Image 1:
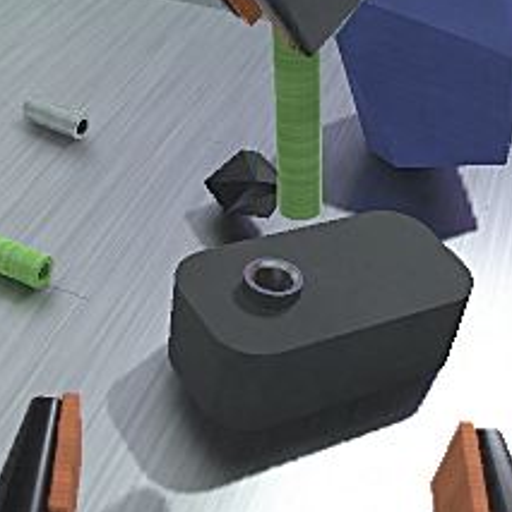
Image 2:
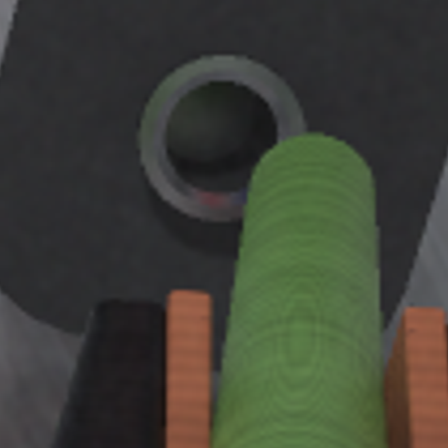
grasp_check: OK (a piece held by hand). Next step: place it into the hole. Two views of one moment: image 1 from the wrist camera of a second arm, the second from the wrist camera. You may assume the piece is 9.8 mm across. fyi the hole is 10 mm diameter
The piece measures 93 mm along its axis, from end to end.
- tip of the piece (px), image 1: (299, 208)
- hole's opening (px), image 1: (273, 276)
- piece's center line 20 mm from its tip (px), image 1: (298, 131)
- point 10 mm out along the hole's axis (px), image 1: (279, 243)
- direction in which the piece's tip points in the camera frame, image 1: [0.11, 0.68, 0.72]
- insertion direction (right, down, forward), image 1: [-0.05, 0.66, 0.75]
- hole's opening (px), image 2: (222, 139)
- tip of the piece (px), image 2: (311, 195)
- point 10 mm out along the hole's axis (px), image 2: (231, 154)
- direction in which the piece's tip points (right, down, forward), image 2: [0.14, -0.31, 0.94]
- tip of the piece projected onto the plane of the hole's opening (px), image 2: (280, 154)
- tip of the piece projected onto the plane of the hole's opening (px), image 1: (284, 289)
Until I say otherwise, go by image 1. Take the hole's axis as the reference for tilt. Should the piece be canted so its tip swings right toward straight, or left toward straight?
Left
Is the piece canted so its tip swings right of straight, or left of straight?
Right
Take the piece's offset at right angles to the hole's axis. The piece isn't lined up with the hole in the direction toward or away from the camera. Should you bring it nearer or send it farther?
Farther
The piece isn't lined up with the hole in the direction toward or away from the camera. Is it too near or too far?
Too near
